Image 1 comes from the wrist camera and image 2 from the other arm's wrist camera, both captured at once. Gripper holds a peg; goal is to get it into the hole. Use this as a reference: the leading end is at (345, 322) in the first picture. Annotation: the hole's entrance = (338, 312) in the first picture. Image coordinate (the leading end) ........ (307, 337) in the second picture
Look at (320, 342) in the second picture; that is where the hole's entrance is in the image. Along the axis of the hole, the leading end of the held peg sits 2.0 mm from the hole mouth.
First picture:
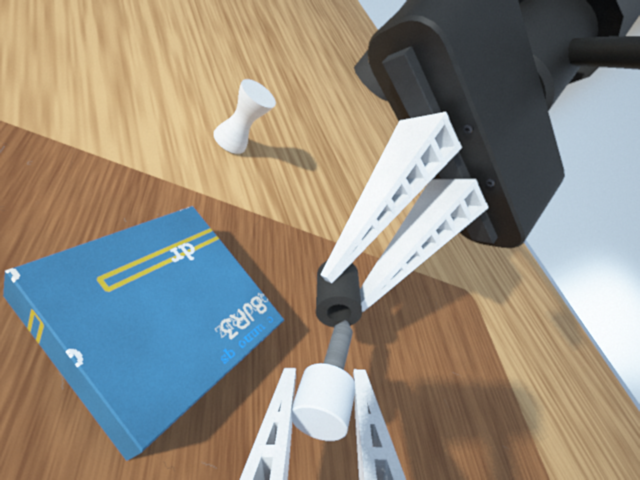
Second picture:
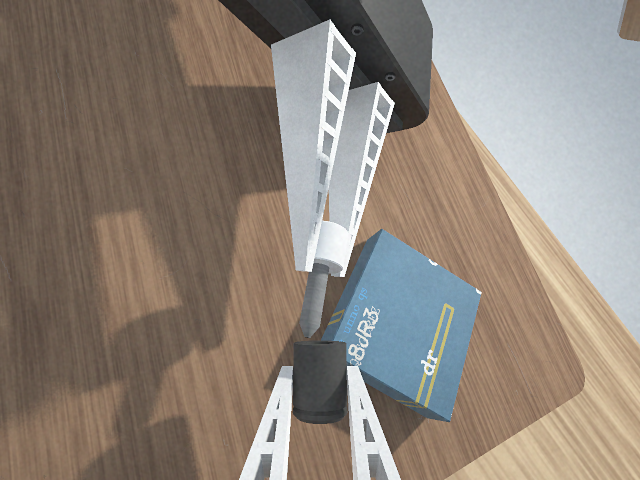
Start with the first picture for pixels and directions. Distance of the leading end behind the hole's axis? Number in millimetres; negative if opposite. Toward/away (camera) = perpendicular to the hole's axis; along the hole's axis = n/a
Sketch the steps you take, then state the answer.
The first picture: leading end at (345, 322), hole at (338, 312)
The second picture: leading end at (307, 337), hole at (320, 342)
Let g be the gap along the axis, d the offset away from the first picture's camera, and s the offset to the right in the first picture
s ≈ 2.8 mm
In the first picture it looks 4.3 mm out along the axis: 0.75 g + 0.66 d - 0.01 s = 4.3
In the second picture it looks -5.0 mm across the axis (right is positive): -0.87 d - 0.5 s = -5.0
Solving: g = 2.1 mm, d = 4.1 mm
So: +4.1
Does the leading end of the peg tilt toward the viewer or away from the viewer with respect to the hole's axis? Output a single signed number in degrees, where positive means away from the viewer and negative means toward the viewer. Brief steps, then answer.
If it were straight, the peg would be seen about 50° from end-on
It's seen about 48° from end-on
Its back end leans 50 - 48 = 2° toward the viewer, so its leading end points away from the viewer
So: +2
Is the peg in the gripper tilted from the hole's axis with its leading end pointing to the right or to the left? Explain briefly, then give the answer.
Leading end at (345, 322)
30 mm back along its center line: (329, 380)
If it were straight, that would be at (348, 385)
The difference has a component of 18.9 px to the left
At about 2.66 px/mm, that's 18.9 / 2.66 = 7.1 mm
Its back end leans asin(7.1 / 30) = 14° that way, so its leading end points to the right
So: right
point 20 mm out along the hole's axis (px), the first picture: (340, 351)
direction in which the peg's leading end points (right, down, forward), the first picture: [0.26, -0.54, 0.80]
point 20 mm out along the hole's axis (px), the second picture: (320, 291)
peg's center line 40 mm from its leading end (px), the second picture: (323, 244)
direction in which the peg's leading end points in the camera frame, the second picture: [-0.16, 0.91, -0.37]
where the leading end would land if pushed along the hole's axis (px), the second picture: (307, 342)
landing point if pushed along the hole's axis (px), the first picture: (345, 318)
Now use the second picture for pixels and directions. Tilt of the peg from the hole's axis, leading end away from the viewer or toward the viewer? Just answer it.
toward
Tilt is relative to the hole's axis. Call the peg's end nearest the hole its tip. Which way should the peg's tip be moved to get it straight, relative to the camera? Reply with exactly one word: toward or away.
away
